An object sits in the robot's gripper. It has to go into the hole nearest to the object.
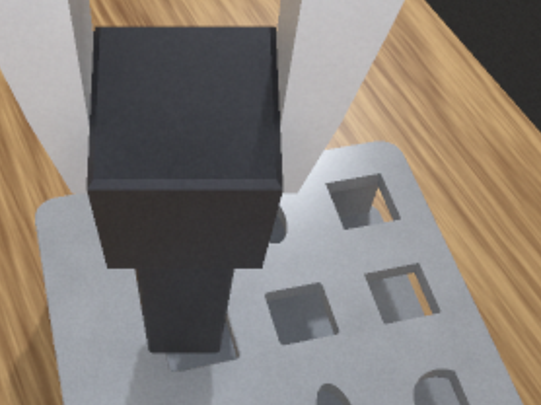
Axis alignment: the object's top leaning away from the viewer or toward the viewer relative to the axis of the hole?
Toward

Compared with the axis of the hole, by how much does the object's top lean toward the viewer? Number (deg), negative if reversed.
+11.1

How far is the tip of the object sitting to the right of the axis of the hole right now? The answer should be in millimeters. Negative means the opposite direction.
-3.6

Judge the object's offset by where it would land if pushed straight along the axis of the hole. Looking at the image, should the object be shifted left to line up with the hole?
No

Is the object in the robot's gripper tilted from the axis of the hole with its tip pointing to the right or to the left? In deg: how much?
Left, 0.3°

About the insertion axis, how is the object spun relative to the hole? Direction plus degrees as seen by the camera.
CW 12.7°

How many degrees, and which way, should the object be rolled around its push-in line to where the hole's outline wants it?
12.7° counterclockwise.

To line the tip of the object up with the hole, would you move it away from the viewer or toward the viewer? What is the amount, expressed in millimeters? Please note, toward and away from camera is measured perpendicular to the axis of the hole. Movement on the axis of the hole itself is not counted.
Away, 0.4 mm

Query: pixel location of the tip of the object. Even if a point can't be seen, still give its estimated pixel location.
(184, 319)

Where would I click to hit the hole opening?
(197, 333)

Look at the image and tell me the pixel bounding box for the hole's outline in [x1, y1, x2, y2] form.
[156, 297, 240, 372]

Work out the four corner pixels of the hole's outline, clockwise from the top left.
(156, 310), (223, 297), (240, 357), (171, 372)

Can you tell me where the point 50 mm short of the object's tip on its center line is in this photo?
(184, 243)

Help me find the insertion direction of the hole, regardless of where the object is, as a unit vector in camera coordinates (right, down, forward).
[0.00, 0.50, 0.87]

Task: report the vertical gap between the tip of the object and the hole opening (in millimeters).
8.7 mm

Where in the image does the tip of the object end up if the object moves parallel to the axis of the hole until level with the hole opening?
(184, 334)

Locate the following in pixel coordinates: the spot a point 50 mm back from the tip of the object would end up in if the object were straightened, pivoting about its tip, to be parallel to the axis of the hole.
(184, 201)
